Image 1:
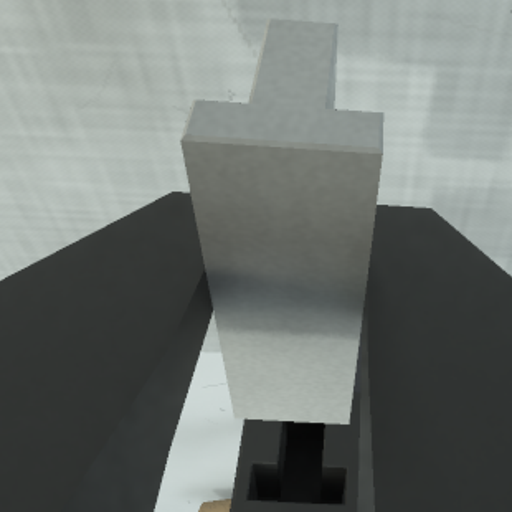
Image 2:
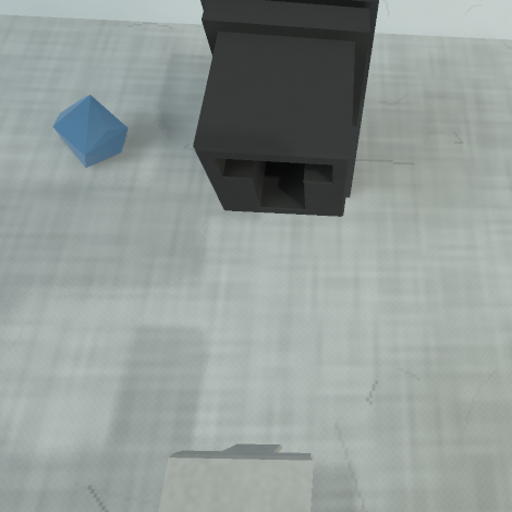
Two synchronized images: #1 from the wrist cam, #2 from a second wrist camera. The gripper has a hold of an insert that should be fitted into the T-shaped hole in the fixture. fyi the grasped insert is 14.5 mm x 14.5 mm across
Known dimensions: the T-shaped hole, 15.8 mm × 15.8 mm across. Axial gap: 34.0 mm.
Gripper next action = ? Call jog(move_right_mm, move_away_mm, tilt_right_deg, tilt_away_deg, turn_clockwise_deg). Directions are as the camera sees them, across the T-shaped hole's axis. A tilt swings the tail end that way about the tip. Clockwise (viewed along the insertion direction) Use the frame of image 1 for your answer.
jog(0.3, 0.3, 0, 0, 0)

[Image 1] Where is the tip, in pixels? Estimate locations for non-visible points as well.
[298, 365]

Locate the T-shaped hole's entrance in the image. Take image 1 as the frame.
[301, 449]

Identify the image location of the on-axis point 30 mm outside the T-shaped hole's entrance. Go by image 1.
[300, 375]

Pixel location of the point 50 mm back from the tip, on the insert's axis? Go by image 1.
[293, 106]

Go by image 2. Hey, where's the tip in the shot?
[251, 449]

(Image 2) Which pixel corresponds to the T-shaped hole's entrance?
[278, 188]

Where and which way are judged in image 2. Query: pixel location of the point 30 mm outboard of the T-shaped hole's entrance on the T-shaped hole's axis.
[253, 410]

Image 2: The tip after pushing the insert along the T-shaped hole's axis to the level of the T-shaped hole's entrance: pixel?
[280, 187]

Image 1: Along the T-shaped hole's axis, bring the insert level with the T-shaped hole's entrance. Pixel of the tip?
[299, 451]

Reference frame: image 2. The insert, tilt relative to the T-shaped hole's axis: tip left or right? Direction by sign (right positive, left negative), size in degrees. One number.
0.0
